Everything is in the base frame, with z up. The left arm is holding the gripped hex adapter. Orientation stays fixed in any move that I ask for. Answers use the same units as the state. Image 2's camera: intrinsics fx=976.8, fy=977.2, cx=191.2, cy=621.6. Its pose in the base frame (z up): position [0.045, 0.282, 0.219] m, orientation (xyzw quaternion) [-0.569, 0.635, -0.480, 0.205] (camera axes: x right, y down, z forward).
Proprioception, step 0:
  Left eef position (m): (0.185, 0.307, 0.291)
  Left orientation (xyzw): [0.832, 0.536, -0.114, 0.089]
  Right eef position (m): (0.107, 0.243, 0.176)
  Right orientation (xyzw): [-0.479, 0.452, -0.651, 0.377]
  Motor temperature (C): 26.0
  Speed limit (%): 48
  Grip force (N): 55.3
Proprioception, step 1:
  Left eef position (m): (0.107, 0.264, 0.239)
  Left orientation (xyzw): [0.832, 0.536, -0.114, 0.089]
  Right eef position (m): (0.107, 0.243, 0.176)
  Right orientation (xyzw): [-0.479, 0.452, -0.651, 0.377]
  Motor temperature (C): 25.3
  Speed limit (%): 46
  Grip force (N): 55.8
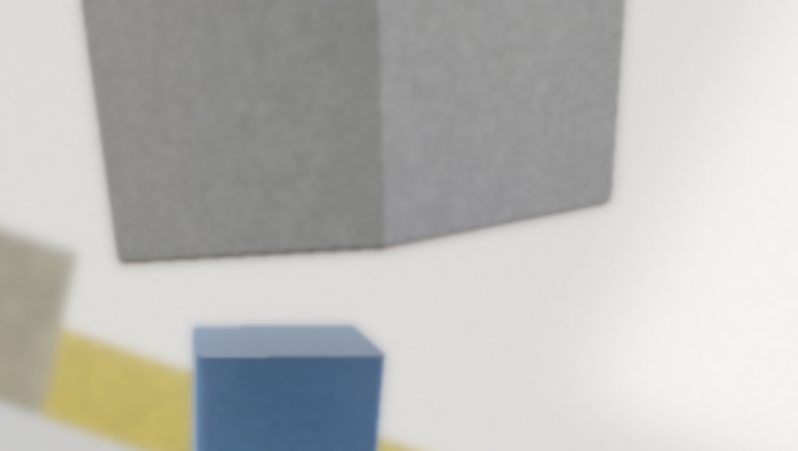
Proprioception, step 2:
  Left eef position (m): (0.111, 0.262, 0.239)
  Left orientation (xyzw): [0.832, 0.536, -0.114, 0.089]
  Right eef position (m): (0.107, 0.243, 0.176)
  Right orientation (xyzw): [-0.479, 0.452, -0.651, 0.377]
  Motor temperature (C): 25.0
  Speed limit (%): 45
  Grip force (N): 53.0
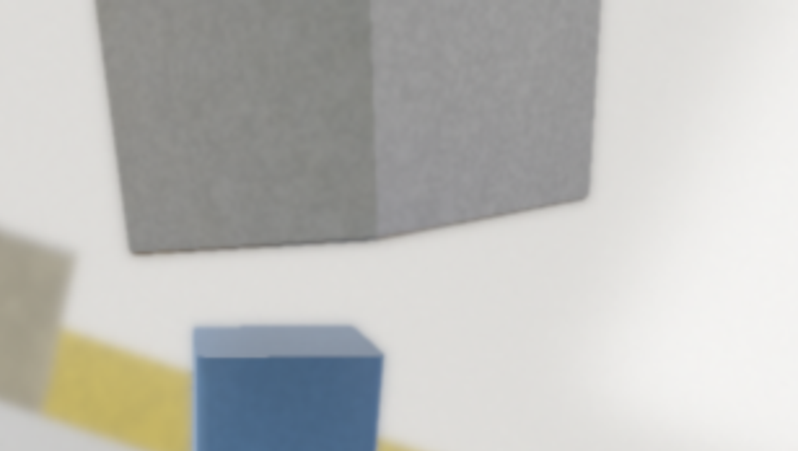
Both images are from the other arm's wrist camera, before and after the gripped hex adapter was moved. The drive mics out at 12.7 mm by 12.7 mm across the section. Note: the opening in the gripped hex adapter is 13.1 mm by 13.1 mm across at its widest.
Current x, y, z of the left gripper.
(0.111, 0.262, 0.239)
